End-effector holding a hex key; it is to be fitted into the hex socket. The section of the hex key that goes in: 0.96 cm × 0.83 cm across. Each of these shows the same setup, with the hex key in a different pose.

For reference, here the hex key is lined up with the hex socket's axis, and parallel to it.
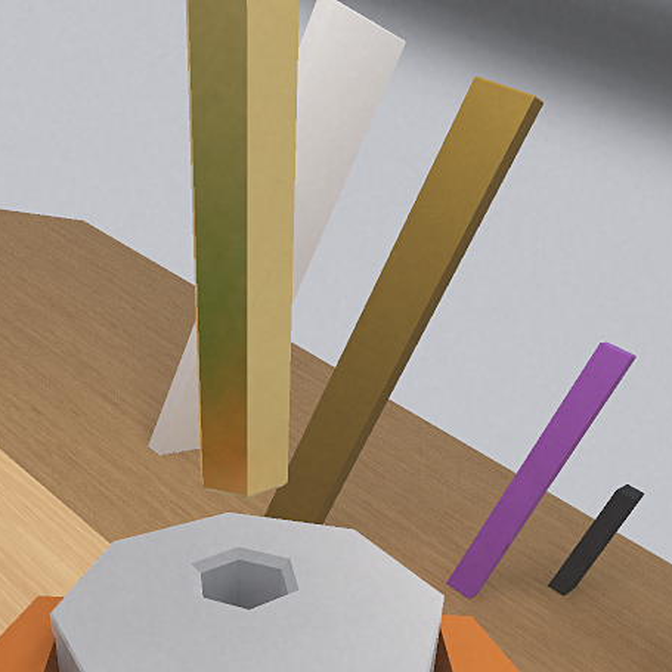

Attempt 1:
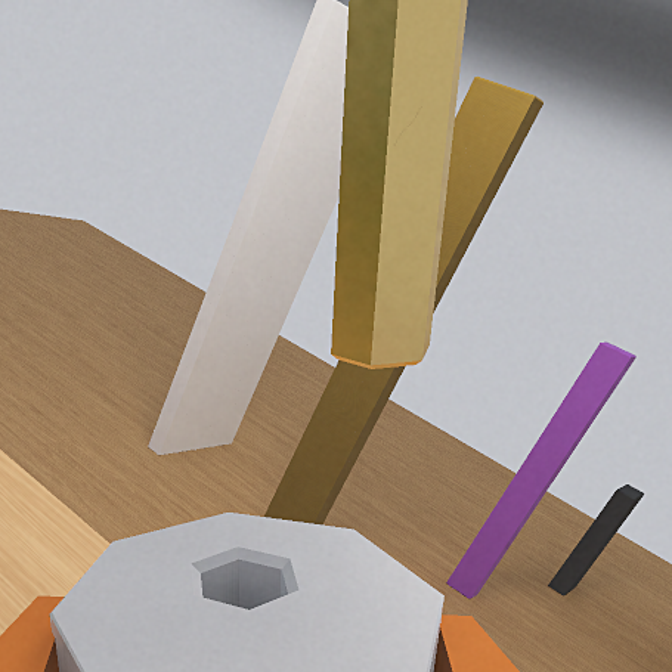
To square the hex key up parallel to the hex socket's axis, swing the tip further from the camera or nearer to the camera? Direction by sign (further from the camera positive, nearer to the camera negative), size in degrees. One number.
0

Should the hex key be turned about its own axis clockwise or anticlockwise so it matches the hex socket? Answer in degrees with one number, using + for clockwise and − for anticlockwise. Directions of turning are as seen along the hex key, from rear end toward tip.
-24

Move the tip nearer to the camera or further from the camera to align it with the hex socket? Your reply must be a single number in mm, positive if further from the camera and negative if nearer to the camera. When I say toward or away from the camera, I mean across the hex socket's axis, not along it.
-4

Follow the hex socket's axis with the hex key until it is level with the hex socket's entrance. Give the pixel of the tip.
(363, 564)
